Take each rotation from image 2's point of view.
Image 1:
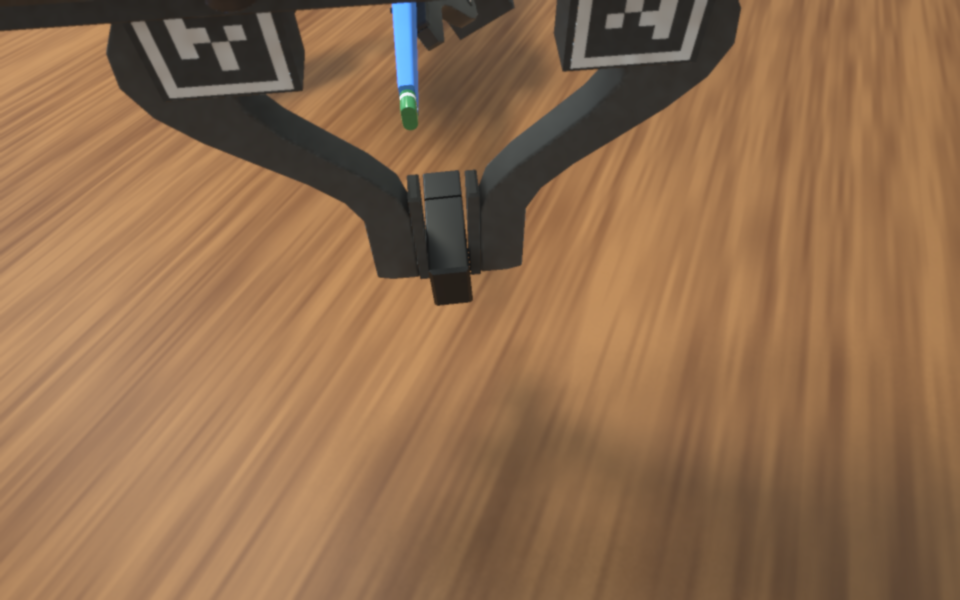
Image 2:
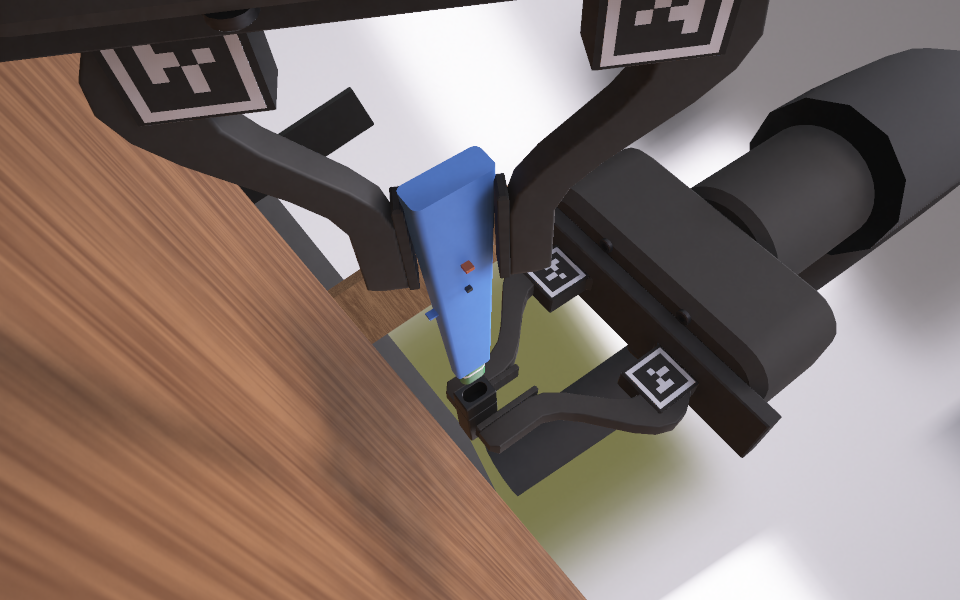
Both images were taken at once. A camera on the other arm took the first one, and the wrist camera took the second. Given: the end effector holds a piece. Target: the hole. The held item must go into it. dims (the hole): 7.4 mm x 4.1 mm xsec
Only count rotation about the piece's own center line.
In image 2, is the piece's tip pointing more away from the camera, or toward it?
Away

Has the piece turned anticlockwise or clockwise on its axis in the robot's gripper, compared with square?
Anticlockwise
